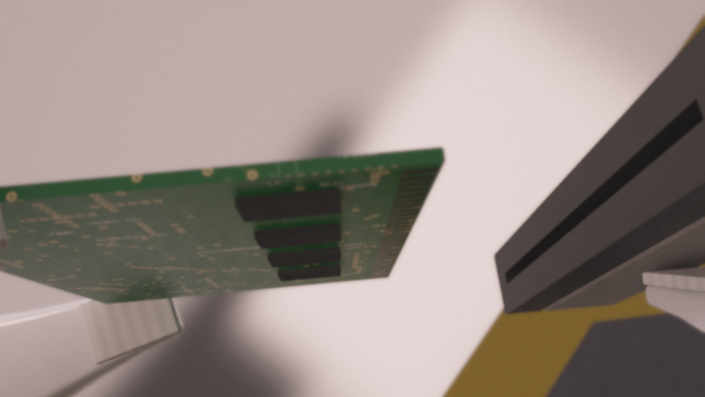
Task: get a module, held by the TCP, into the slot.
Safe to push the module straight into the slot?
Not yet. Twist the module 5° counterclockwise, as seen from its tail end. Then push it straight in.
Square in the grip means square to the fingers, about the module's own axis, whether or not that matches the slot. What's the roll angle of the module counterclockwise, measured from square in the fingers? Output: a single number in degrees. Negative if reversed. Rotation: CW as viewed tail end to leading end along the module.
-2
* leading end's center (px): [406, 236]
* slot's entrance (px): [568, 224]
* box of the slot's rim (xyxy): [505, 101, 700, 283]
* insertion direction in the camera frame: [1.00, -0.08, 0.03]
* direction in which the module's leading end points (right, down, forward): [1.00, -0.09, 0.01]
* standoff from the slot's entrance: 24.4 mm
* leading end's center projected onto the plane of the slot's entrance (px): [567, 222]
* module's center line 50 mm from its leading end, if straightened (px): [67, 265]
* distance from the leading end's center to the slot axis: 0.3 mm
